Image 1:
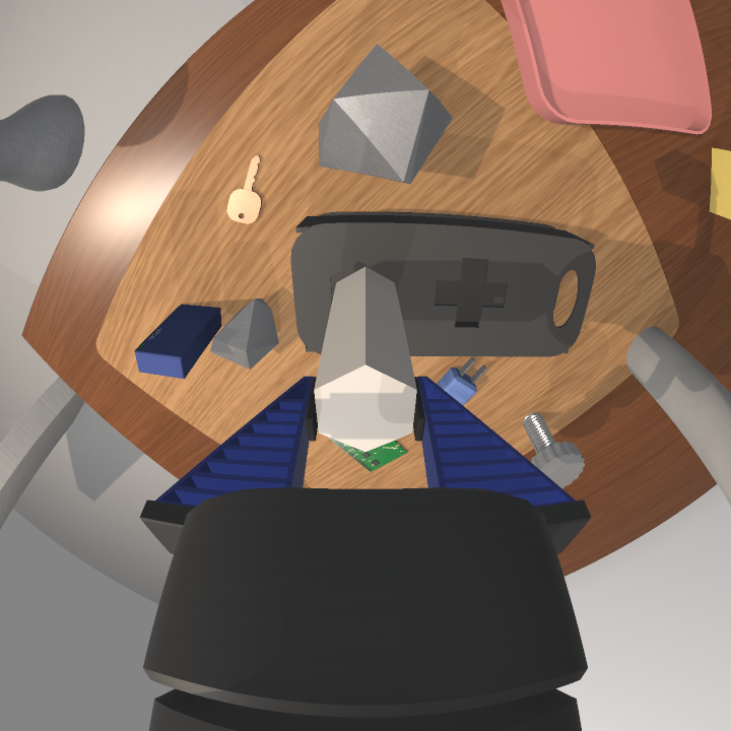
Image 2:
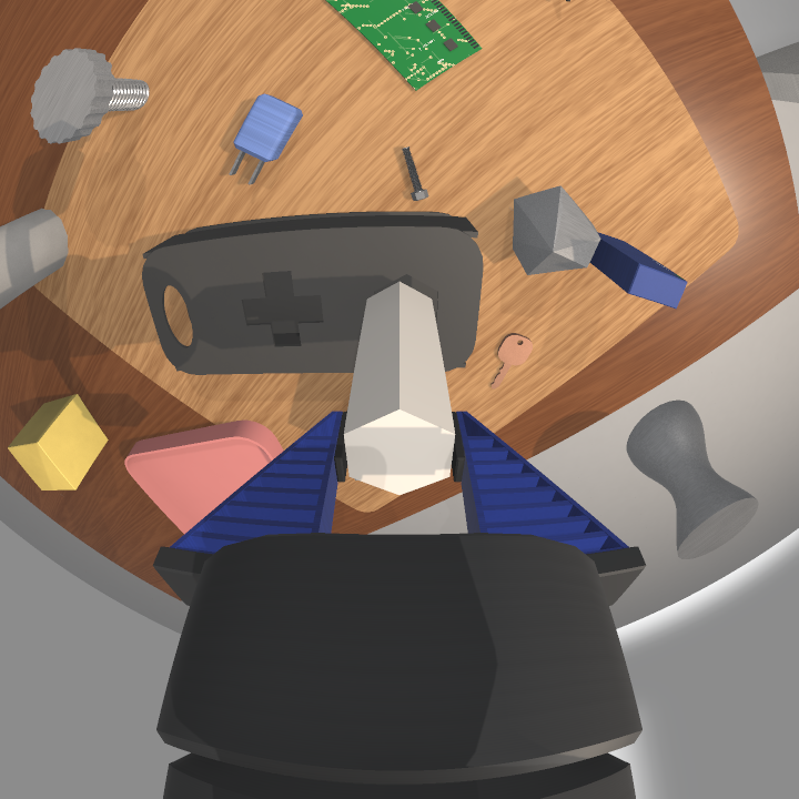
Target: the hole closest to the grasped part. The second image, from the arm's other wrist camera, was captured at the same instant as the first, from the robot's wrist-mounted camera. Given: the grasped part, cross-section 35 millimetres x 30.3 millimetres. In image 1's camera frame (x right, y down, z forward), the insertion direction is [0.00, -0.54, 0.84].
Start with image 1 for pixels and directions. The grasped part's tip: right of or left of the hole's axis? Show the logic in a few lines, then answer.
Tip at [365, 298], hole at [359, 292]
Gap along the axis ≈ 9.0 mm
Pushed straight in, it lands at [365, 292]
Its miss has a component of 6.2 px right
Scale that way ≈ 1.81 px/mm
Offset = 6.2 / 1.81 = 3.4 mm
Answer: Right
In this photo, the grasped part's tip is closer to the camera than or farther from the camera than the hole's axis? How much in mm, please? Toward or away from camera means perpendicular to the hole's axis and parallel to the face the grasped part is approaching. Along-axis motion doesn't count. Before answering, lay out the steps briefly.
Image 1: tip at [365, 298], hole at [359, 292]
Image 2: tip at [399, 315], hole at [406, 307]
Let g be the gap along the axis, d the offset away from image 1's camera, and s the offset to the right in image 1
s ≈ 3.4 mm
In image 1 it looks 3.1 mm out along the axis: 0.36 g + 0.93 d - 0.02 s = 3.1
In image 2 it looks 3.5 mm out along the axis: 0.41 g - 0.91 d - 0.06 s = 3.5
Solving: g = 8.9 mm, d = 0.0 mm
Answer: 0.0 mm
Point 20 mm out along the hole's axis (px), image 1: [358, 306]
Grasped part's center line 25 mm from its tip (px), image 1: [365, 317]
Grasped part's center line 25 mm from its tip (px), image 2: [399, 340]
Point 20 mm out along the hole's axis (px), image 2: [407, 325]
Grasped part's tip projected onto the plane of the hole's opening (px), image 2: [399, 307]
